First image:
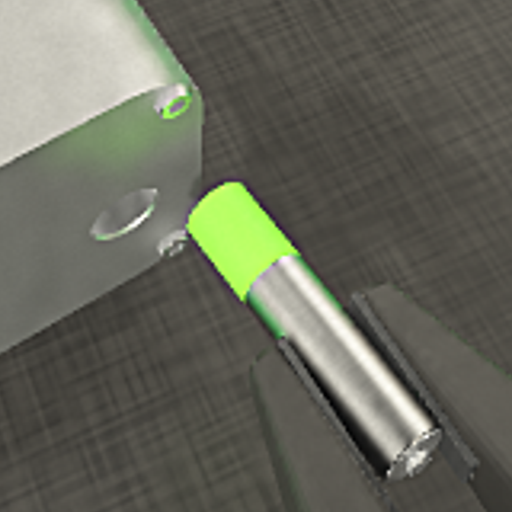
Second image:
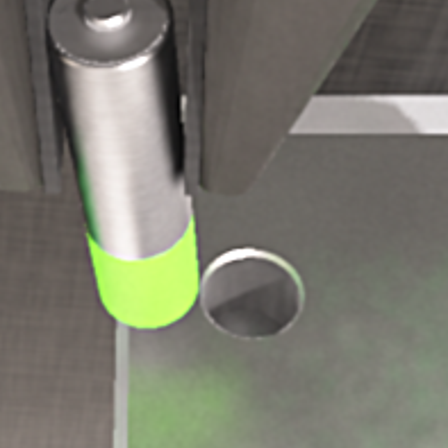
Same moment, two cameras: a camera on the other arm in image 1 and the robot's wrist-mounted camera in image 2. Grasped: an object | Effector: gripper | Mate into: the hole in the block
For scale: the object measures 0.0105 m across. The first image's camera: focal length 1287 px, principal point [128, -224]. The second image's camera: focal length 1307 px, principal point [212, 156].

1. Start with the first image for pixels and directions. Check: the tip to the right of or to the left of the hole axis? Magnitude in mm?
right, 12.1 mm
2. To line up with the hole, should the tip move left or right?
left
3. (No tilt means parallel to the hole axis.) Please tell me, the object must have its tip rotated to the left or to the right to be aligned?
To the right.
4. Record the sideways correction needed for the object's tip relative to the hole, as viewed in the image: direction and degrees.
Right, 5°
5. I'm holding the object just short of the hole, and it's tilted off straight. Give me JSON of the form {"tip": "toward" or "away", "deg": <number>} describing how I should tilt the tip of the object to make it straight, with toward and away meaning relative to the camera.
{"tip": "toward", "deg": 3}
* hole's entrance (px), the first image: [125, 214]
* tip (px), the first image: [214, 206]
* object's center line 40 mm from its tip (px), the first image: [393, 431]
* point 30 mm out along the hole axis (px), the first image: [230, 389]
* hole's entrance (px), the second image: [251, 293]
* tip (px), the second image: [149, 285]
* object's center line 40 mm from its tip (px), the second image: [112, 48]
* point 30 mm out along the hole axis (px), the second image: [269, 124]
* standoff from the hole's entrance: 7.3 mm
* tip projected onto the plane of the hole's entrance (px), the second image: [149, 321]
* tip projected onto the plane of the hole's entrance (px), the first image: [188, 168]
